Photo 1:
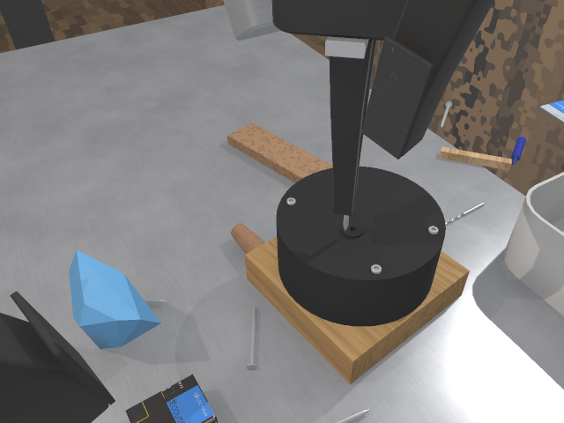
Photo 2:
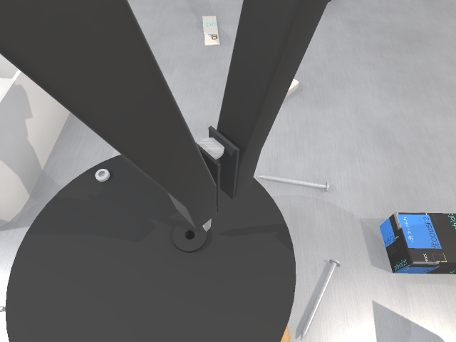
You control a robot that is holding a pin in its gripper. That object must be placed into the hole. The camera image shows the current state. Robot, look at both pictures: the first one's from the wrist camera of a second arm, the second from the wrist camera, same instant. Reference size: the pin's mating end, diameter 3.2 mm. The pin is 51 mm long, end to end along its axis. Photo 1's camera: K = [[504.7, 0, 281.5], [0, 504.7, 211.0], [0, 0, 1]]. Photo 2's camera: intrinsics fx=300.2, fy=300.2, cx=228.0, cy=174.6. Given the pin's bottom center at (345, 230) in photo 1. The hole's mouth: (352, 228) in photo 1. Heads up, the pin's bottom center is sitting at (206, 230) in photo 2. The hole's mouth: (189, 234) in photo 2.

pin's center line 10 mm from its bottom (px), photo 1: (346, 219)
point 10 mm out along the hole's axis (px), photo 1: (353, 217)
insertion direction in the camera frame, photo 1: [0.02, 0.74, 0.67]
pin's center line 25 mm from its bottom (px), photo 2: (208, 198)
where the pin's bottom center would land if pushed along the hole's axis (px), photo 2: (206, 233)
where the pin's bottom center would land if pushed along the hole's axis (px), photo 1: (345, 233)
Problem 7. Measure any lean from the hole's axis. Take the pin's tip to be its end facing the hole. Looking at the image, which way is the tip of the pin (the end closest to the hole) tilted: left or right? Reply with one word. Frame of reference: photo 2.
left
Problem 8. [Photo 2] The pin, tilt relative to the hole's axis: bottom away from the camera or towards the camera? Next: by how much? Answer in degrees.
2° towards
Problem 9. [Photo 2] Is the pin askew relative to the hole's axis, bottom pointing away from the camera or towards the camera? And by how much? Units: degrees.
2° towards
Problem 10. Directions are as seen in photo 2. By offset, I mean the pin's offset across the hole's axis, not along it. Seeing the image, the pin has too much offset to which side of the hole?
The right
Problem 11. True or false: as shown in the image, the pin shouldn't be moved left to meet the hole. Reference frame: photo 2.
False
